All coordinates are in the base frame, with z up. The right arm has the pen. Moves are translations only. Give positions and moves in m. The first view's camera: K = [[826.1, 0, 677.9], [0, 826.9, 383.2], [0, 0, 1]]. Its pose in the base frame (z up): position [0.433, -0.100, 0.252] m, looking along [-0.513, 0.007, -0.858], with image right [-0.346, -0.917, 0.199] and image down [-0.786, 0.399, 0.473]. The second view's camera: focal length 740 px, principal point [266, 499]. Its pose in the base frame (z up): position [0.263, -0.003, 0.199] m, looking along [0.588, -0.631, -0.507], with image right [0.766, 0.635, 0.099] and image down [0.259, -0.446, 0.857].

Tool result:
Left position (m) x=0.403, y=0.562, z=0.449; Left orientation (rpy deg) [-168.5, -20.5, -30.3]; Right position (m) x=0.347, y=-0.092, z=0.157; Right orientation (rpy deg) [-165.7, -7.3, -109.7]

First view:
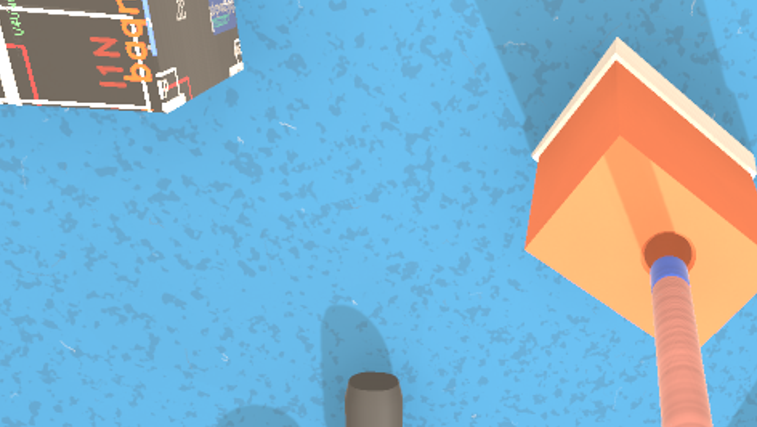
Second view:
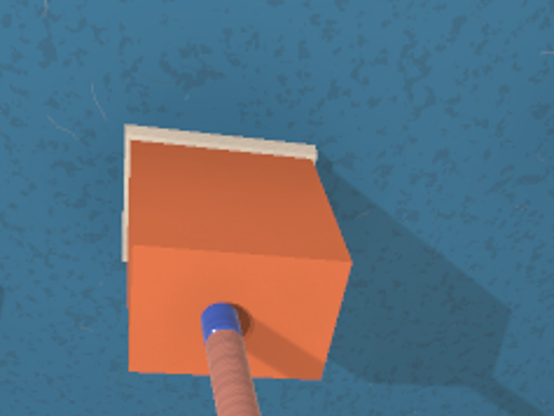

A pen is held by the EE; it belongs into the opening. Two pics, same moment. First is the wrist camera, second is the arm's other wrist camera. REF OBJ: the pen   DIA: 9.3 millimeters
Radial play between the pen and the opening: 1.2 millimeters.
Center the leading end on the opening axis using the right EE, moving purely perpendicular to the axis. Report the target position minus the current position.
x=0.004, y=-0.001, z=0.001
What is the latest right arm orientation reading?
[-165.7, -7.3, -109.7]
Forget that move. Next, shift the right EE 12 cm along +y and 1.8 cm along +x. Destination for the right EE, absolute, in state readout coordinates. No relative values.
x=0.365, y=0.028, z=0.157
